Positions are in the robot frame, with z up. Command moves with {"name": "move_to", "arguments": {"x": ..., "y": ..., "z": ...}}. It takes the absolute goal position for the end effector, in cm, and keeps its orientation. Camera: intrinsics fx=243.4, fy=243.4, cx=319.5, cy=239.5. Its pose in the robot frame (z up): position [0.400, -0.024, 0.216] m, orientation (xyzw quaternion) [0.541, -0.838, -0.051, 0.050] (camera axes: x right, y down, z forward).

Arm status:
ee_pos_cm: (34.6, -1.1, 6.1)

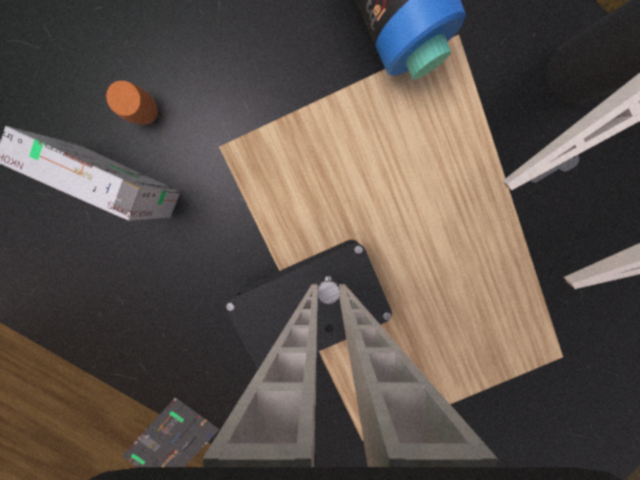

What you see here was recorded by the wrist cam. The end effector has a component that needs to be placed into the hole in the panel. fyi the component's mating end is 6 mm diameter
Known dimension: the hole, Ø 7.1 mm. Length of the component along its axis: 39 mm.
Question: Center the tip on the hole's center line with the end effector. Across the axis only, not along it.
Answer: {"name": "move_to", "arguments": {"x": 30.6, "y": 0.6, "z": 6.1}}
